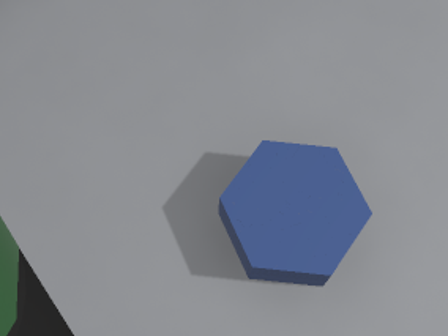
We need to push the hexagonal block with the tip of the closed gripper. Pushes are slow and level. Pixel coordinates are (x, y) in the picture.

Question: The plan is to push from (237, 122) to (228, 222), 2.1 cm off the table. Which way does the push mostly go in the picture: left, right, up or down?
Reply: down

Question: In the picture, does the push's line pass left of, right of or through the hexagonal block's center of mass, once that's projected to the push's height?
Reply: Left of it

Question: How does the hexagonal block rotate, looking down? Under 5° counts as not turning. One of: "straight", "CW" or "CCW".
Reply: CCW
